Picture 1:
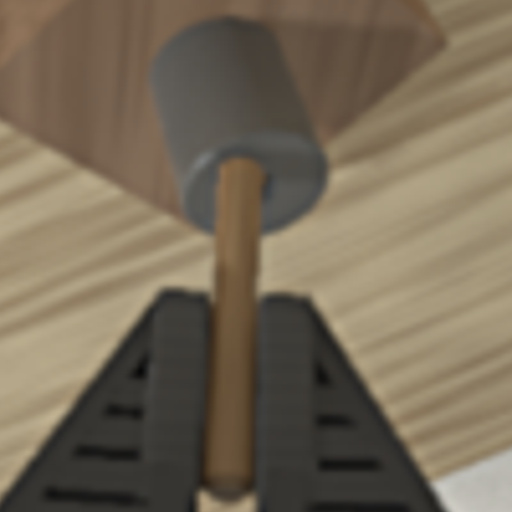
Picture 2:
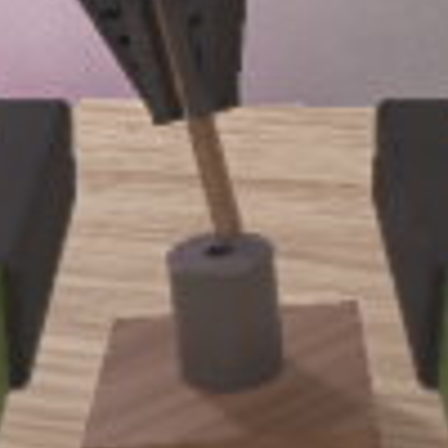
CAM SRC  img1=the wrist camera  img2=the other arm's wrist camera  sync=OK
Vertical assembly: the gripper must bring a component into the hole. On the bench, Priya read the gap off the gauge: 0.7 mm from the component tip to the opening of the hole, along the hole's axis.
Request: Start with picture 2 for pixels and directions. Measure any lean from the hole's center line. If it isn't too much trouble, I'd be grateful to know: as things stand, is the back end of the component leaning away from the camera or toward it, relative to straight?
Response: Away

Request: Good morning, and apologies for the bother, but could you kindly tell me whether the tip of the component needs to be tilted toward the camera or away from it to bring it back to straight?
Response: Away

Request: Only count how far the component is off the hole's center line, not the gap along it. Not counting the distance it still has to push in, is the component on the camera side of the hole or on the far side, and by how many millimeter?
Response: On the far side, 4.7 mm.

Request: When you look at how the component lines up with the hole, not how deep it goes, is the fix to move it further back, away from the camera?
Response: No

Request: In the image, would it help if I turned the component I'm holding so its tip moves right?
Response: No

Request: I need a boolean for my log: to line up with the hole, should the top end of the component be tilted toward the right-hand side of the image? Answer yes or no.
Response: yes
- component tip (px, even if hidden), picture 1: (241, 169)
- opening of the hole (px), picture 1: (257, 190)
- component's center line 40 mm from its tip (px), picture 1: (227, 484)
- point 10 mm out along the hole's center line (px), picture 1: (280, 256)
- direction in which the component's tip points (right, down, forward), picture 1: [-0.01, -0.64, 0.77]
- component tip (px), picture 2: (230, 235)
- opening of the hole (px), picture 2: (219, 250)
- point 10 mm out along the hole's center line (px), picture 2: (213, 192)
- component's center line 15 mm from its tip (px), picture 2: (206, 146)
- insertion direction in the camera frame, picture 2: [0.10, 0.94, 0.33]
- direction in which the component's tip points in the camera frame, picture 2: [0.25, 0.96, 0.11]
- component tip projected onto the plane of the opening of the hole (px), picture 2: (230, 238)
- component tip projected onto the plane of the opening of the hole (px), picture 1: (240, 164)
